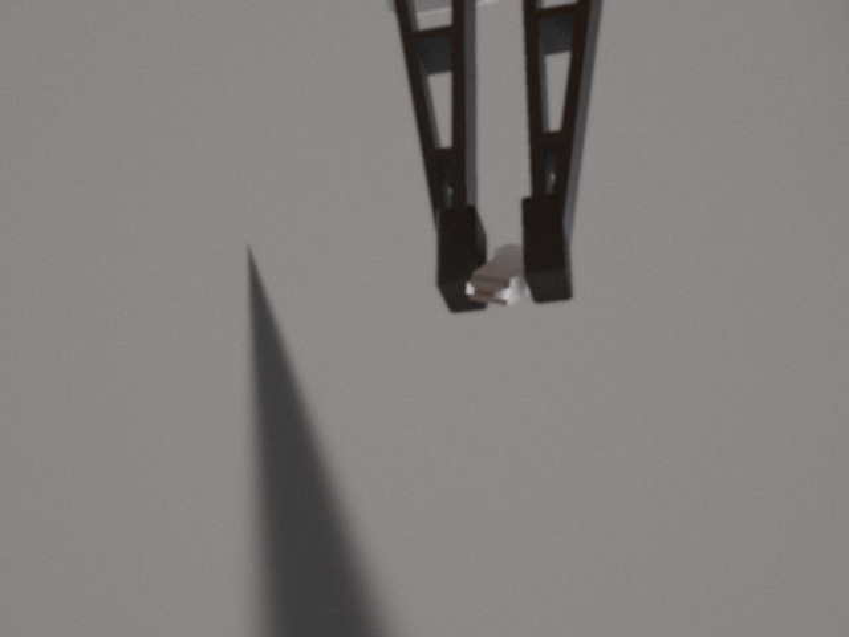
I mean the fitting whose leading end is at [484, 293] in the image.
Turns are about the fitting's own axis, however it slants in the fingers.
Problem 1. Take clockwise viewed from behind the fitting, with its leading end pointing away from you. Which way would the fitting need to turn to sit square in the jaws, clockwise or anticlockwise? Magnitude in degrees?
Clockwise, 16°
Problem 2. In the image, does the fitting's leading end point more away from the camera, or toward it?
Toward
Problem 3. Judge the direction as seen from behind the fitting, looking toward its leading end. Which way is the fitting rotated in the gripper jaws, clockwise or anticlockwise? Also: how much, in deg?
Anticlockwise, 16°
